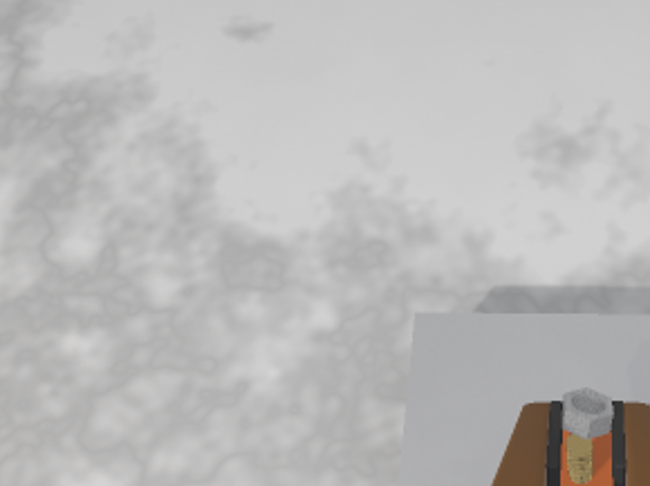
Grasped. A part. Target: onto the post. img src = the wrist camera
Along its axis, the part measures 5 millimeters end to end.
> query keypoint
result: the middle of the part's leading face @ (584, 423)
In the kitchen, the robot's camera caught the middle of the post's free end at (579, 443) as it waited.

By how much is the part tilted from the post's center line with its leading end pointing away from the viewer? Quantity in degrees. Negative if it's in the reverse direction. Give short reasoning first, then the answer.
If it were straight, the part would be seen about 20° from end-on
It's seen about 53° from end-on
Its back end leans 53 - 20 = 33° away from the viewer, so its leading end points toward the viewer
So: -33

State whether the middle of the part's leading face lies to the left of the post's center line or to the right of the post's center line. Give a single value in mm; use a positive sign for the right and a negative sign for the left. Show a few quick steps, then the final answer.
Leading end at (584, 423), post at (579, 443)
Gap along the axis ≈ 11.9 mm
Pushed straight on, it lands at (585, 442)
Its miss has a component of 6.1 px to the right
Scale that way ≈ 4.62 px/mm
Offset = 6.1 / 4.62 = 1.3 mm
So: 1.3

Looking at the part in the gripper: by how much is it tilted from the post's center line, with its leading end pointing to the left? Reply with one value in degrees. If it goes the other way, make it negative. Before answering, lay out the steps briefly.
Leading end at (584, 423)
10 mm back along its center line: (593, 383)
If it were straight, that would be at (584, 405)
The difference has a component of 10.0 px to the right
At about 5.16 px/mm, that's 10.0 / 5.16 = 1.9 mm
Its back end leans asin(1.9 / 10) = 11° that way, so its leading end points to the left
So: 11

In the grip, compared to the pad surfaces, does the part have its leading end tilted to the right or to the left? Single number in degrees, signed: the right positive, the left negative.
-10

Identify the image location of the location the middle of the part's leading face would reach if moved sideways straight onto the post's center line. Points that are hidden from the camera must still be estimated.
(578, 424)

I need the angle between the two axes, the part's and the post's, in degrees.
34 deg
